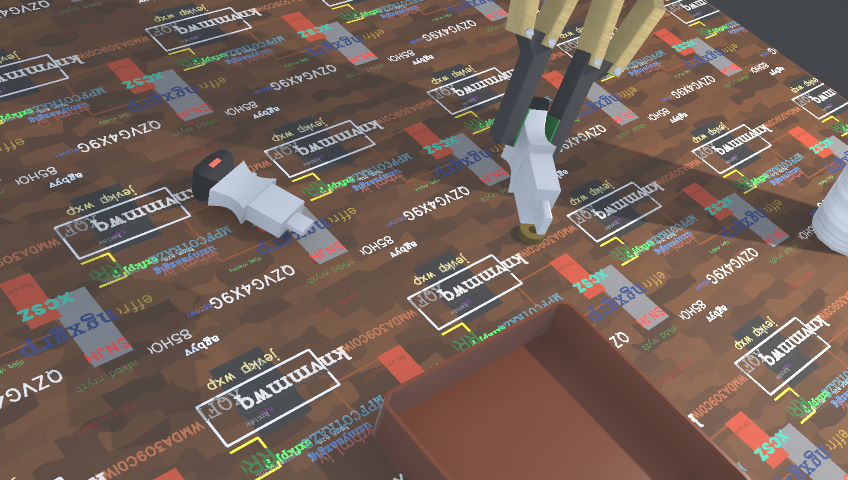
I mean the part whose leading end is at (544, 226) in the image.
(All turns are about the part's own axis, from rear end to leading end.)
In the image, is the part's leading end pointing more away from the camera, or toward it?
toward
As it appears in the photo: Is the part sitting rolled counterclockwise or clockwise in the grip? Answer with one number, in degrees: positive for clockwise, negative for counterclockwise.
-19
